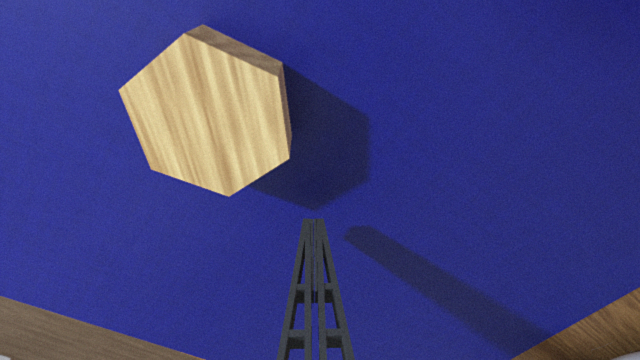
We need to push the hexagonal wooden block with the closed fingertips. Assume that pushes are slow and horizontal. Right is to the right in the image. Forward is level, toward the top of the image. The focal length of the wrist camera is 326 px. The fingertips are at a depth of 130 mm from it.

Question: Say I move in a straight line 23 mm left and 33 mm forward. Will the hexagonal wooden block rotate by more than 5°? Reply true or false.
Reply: false

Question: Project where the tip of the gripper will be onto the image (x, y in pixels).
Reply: (244, 153)

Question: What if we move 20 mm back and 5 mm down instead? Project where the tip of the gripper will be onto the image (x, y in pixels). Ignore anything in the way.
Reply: (313, 253)

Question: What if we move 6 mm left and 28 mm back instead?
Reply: (300, 274)

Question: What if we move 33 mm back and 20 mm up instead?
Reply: (314, 322)

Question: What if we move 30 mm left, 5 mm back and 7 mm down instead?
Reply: (242, 225)
